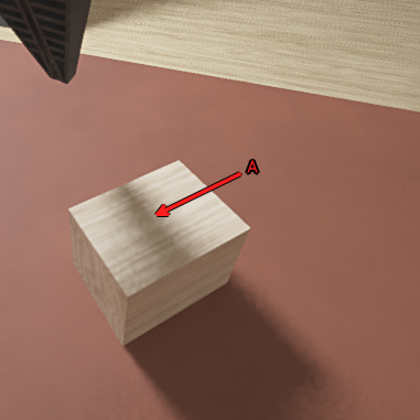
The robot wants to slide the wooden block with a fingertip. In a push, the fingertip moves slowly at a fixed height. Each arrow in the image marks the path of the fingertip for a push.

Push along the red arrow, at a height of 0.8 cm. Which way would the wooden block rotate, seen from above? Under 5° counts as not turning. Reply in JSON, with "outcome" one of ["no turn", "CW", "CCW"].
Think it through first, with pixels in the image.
The push goes from (239, 174) to (157, 214).
In the image, it goes mostly left.
The center of mass is at (152, 248). Projected to the push's height, it's at (150, 261).
The push's line passes above the center of mass.
Pushing left, above the center of mass, turns it counterclockwise.
Answer: {"outcome": "CCW"}
